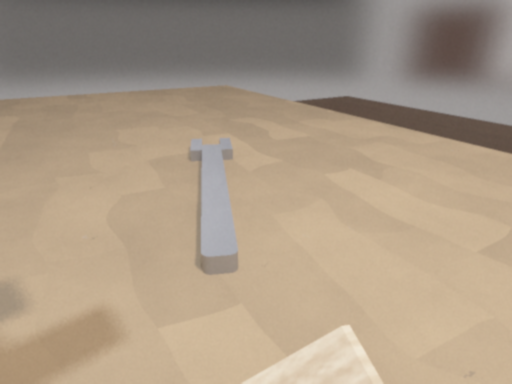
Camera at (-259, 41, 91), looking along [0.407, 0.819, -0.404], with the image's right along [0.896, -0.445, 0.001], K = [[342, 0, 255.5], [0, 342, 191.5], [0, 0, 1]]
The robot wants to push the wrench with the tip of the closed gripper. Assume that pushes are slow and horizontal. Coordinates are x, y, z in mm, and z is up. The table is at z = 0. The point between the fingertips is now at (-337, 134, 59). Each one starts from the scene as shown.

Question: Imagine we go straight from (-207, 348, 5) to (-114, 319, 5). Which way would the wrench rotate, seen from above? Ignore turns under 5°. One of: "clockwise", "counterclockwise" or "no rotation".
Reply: clockwise

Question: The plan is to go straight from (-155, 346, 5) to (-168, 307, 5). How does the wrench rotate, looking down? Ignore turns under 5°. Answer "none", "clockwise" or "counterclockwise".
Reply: none

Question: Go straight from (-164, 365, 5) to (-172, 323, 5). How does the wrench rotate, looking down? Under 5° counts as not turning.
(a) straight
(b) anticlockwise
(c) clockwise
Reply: a

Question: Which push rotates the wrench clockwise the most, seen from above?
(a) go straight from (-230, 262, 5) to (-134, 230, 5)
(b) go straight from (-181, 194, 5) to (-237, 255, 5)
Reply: (b)
